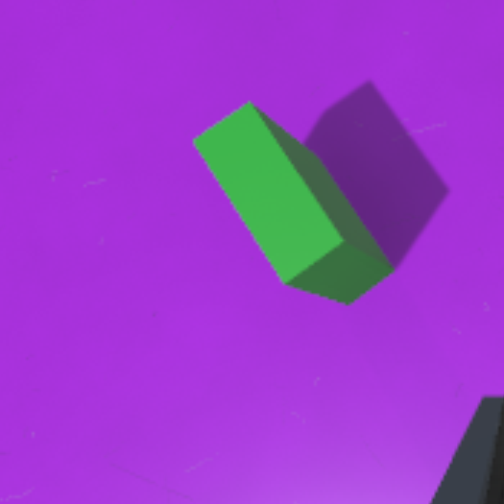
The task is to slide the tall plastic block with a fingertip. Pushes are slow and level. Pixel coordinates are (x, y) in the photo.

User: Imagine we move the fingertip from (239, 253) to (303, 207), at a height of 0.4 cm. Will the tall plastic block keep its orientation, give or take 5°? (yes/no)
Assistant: no
